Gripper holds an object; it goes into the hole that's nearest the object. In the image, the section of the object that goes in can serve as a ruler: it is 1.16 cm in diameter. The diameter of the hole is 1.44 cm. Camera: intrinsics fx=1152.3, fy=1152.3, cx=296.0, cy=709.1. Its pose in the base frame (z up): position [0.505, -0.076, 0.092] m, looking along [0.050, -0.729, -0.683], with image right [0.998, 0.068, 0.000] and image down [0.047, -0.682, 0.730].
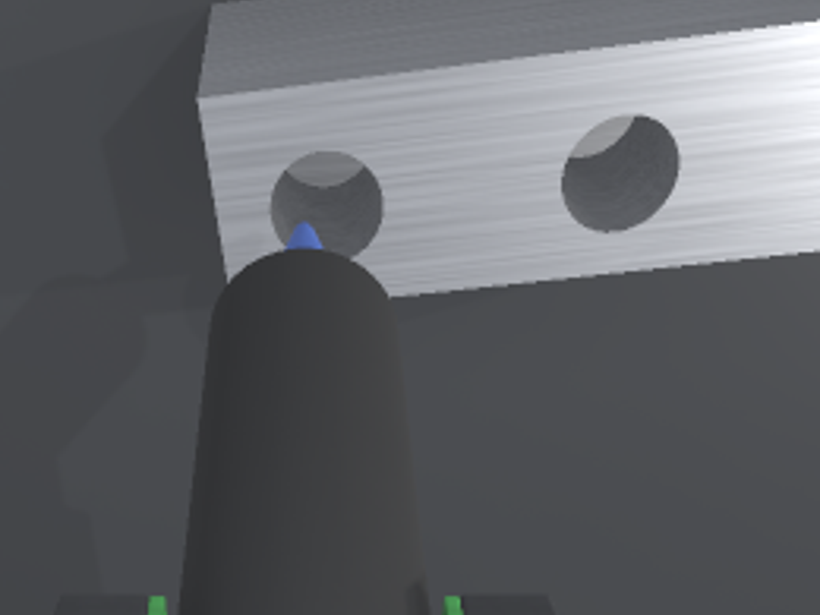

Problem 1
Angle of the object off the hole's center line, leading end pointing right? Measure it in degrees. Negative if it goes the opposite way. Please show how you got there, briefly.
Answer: Leading end at (303, 232)
50 mm back along its center line: (304, 483)
If it were straight, that would be at (306, 485)
The difference has a component of 2.0 px left
At about 11.34 px/mm, that's 2.0 / 11.34 = 0.2 mm
Its rear end leans asin(0.2 / 50) = 0° that way
=> 0

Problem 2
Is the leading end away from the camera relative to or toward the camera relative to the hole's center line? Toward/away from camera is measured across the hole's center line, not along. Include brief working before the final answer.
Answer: Leading end at (303, 232), hole at (326, 209)
Gap along the axis ≈ 12.4 mm
Pushed straight in, it lands at (303, 187)
Its miss has a component of 22.5 px toward the camera
Scale that way ≈ 7.98 px/mm
Offset = 22.5 / 7.98 = 2.8 mm
=> toward

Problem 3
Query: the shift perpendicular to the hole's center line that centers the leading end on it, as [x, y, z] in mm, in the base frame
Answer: [3.2, -2.5, 0.0]

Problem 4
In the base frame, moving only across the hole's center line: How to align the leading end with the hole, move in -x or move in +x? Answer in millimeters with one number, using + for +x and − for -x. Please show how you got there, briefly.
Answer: Move right ≈ 2.9 mm, along [0.99, 0.11, 0.00]
Move away from the camera ≈ 2.8 mm, along [0.11, -0.99, 0.00]
x: 2.9 × 0.99 + 2.8 × 0.11 = 3.2 mm
=> 3.2

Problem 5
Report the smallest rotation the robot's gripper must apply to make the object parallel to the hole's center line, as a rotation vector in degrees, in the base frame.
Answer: [0, 0, 0]

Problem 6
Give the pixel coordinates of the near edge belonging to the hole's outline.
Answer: (325, 150)

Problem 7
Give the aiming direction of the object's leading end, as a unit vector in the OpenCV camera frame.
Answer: [0.00, -0.73, 0.69]

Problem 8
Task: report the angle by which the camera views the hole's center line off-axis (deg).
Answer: 23

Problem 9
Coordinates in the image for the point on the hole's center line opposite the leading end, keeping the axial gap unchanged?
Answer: (328, 254)

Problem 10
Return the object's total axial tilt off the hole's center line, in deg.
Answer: 0
